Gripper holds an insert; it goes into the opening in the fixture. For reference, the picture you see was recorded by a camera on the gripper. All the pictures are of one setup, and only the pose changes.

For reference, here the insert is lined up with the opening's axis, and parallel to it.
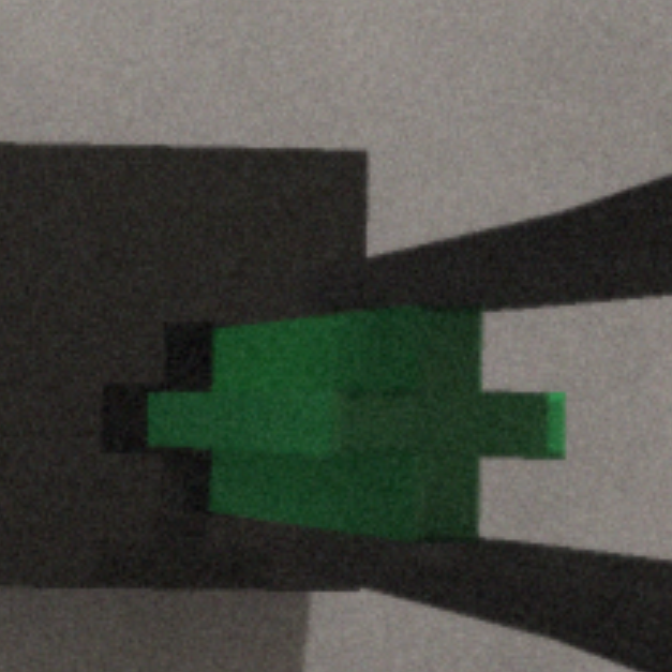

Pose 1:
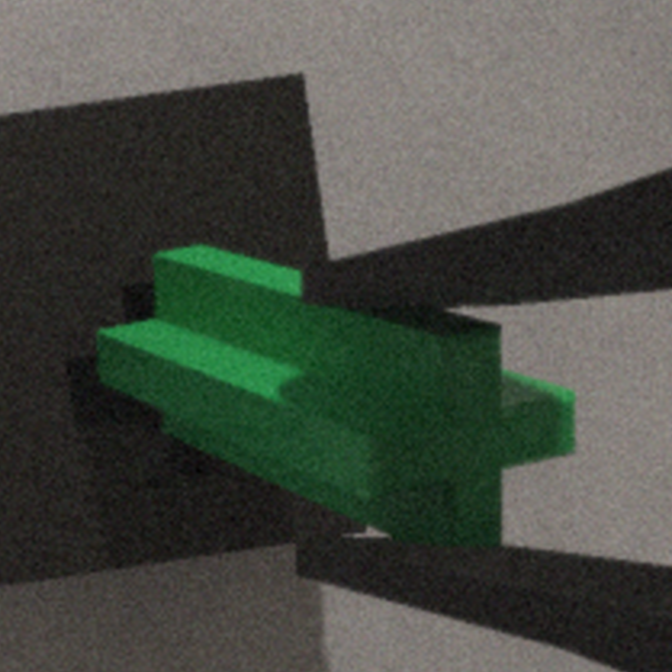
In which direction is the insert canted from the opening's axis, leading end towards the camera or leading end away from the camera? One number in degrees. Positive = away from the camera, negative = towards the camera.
-10.8
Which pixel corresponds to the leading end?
(178,338)
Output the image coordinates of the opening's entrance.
(171,381)

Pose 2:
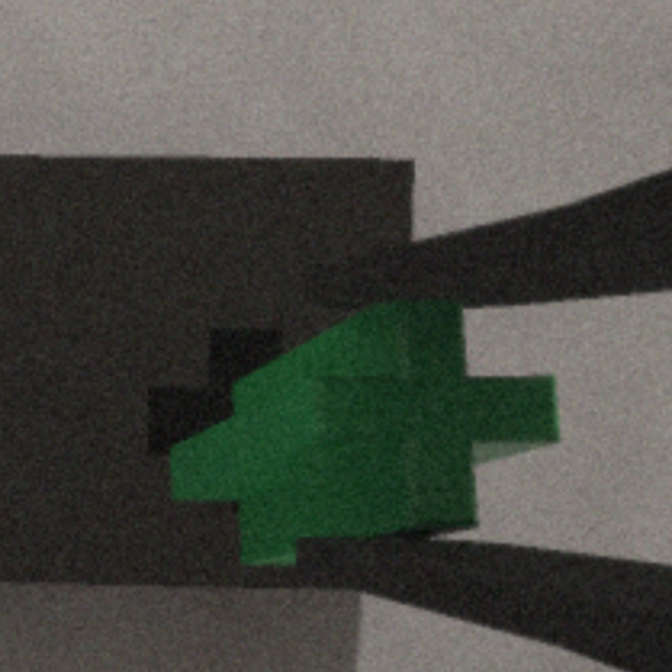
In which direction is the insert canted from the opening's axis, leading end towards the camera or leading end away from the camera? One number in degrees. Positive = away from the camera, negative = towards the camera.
0.8
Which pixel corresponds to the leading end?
(261,474)
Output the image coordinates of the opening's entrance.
(244,422)

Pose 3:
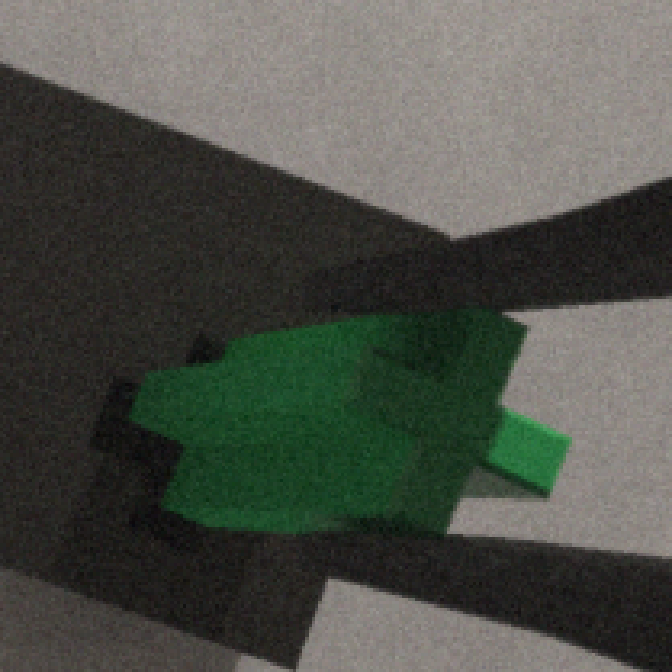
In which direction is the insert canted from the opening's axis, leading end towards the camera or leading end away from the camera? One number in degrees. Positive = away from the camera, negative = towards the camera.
-0.9
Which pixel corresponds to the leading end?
(215,432)
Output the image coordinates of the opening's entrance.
(195,445)

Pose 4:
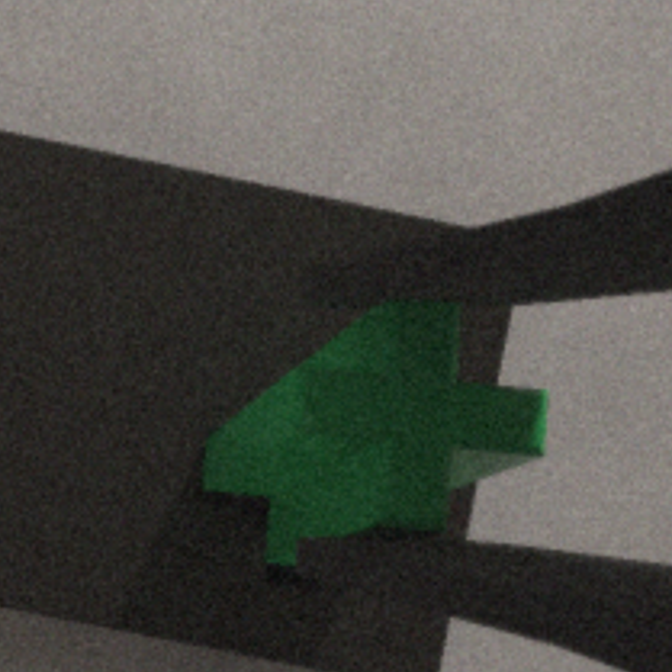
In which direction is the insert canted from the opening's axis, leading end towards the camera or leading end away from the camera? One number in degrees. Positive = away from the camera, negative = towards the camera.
11.8
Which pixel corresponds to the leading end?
(298,474)
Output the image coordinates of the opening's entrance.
(301,485)

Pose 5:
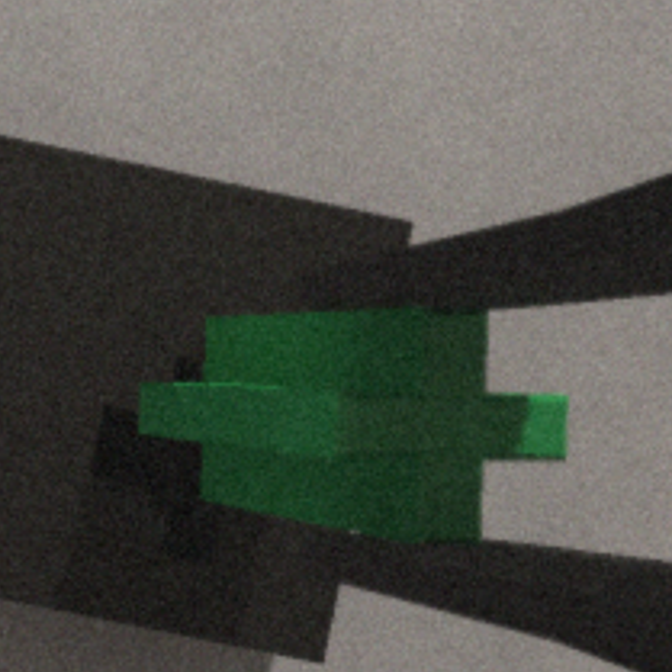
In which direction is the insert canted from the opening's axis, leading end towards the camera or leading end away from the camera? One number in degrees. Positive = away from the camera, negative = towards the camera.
-1.8
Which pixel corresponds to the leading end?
(226,409)
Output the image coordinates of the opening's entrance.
(193,460)

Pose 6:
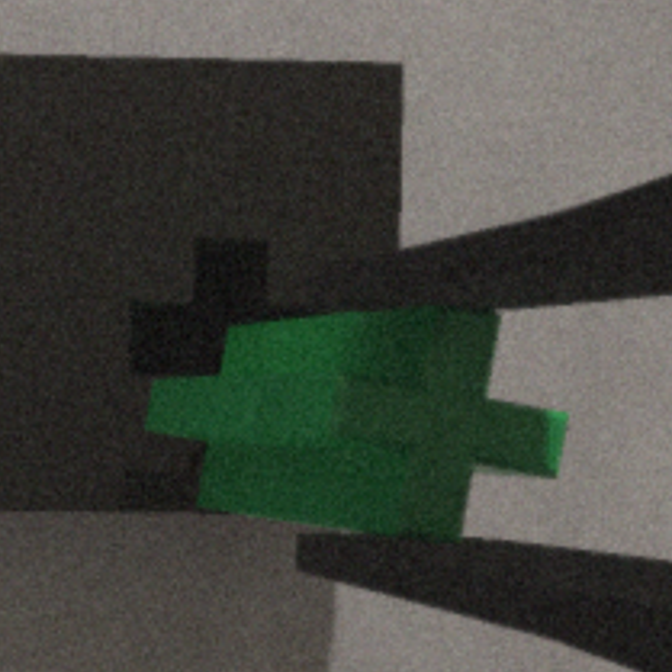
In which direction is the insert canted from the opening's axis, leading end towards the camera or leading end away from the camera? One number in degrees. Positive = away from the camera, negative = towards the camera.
0.0
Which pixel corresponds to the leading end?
(235,421)
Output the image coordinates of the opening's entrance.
(229,339)

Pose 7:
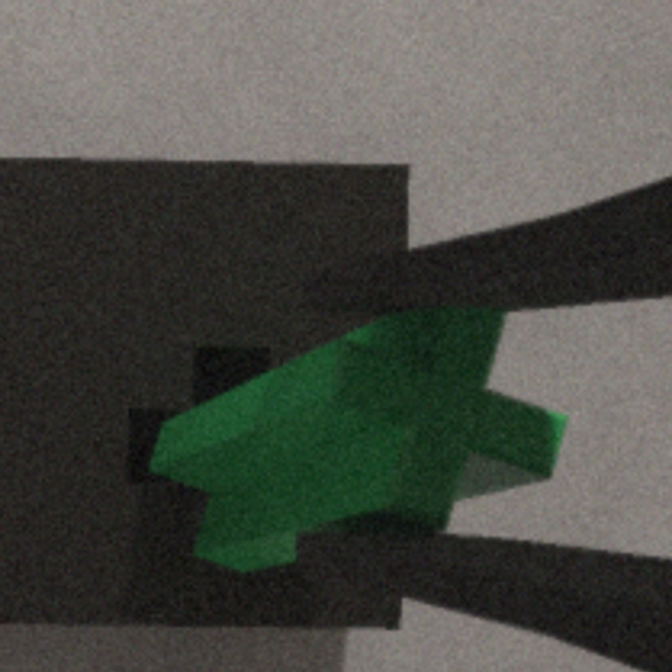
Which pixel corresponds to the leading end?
(240,477)
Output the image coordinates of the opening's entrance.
(230,448)
